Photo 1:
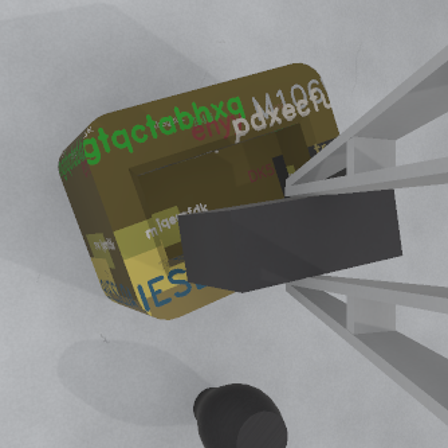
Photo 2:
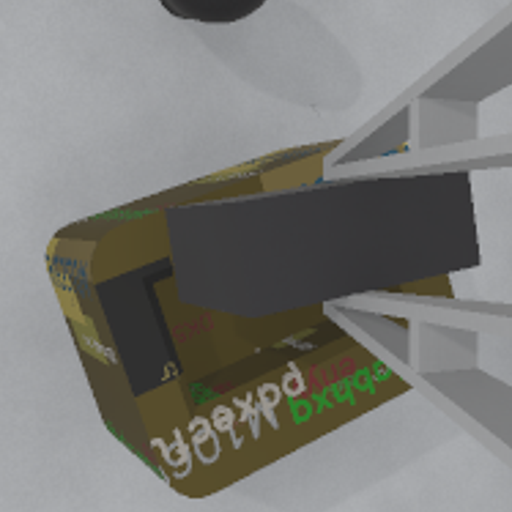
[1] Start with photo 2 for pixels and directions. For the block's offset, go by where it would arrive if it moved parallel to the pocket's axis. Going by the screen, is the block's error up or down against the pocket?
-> The error is up on the screen.
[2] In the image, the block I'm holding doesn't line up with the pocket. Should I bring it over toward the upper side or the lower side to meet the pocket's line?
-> lower
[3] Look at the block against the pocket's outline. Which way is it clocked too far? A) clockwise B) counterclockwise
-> A
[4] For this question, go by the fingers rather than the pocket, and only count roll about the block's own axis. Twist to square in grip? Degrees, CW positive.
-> +10°
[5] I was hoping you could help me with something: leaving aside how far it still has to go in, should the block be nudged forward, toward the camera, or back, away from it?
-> back
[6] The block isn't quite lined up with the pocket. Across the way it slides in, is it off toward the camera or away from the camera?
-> toward
